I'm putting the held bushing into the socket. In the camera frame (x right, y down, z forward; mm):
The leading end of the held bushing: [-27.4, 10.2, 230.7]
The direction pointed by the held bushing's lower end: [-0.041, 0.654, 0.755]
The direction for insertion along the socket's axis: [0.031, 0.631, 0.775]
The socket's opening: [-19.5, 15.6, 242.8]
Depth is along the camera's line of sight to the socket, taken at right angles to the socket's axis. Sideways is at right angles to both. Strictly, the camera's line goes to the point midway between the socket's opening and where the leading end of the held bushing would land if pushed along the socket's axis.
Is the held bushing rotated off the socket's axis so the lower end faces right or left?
left
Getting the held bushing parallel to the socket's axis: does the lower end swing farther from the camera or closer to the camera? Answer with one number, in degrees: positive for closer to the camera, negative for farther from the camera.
-1
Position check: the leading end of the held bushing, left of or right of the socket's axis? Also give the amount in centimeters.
left, 0.81 cm
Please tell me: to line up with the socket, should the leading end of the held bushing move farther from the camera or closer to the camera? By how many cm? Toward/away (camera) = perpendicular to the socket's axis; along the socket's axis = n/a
farther, 0.19 cm
